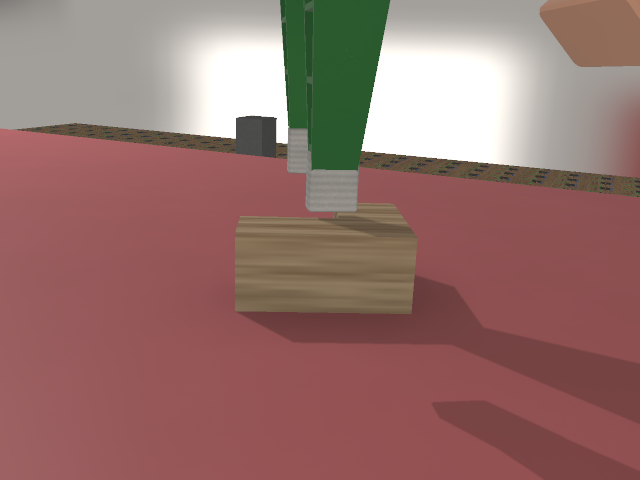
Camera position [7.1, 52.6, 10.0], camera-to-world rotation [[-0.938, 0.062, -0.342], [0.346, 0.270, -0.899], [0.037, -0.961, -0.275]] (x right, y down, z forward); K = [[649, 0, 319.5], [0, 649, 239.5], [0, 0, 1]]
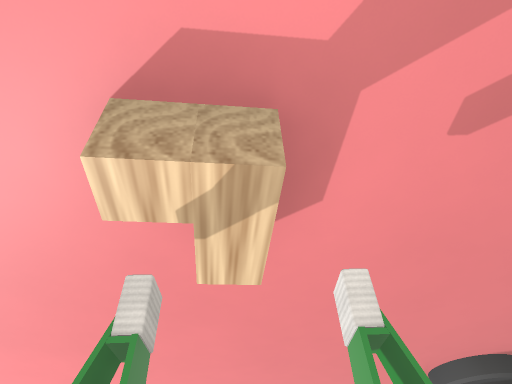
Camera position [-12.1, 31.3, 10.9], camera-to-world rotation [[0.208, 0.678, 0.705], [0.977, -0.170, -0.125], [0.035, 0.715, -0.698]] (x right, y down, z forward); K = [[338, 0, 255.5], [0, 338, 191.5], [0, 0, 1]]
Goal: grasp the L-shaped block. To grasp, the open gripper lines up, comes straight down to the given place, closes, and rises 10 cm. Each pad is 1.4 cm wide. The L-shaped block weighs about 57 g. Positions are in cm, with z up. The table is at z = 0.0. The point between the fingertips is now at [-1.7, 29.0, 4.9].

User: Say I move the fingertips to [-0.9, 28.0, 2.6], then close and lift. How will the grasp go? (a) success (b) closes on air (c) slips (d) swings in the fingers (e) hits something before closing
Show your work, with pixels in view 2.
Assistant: Open fingertips: [153, 247] and [302, 243]
Their height above the table: 2.6 cm
Way in: clear.
The fingers overlap it by 0.6 cm from their tips.
Width at the pads: 2.9 cm
Once gripped, the pads press on it about 5° from head-on.
Weight: about 57 g
Center of mass: [211, 192], 2.3 cm horizontally from the middle of where it's gripped
The pads can hold that.
Answer: a

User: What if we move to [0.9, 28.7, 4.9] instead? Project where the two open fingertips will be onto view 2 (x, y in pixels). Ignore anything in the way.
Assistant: [178, 319] and [331, 314]

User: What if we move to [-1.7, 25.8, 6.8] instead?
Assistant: [54, 353] and [249, 347]
